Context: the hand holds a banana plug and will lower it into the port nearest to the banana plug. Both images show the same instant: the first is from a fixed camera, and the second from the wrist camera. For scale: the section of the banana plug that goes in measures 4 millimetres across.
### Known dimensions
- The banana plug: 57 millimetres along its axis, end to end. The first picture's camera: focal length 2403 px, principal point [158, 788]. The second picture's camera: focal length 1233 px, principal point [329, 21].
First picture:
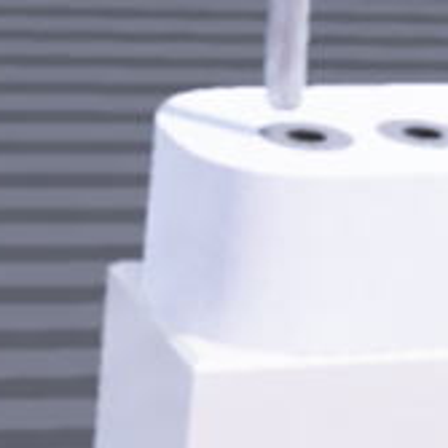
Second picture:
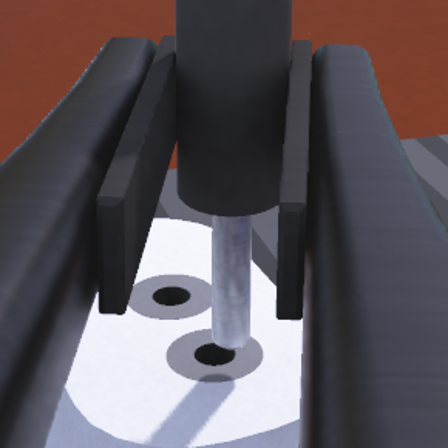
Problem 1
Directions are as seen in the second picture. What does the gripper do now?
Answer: Swing the banana plug's back end 4° away from the camera, pivoting on its tip. Shift the banana plug 0.17 cm left and 0.27 cm away from the camera. Then guide it straight in.
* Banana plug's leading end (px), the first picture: [283, 107]
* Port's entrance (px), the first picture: [306, 136]
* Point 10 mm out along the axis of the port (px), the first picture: [317, 40]
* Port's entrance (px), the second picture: [214, 354]
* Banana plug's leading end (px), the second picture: [230, 341]
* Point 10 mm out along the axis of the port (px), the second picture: [215, 270]
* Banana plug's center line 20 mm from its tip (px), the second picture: [232, 171]
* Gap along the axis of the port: 0.32 cm
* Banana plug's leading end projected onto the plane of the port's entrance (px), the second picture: [230, 368]
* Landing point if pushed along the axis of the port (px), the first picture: [280, 138]
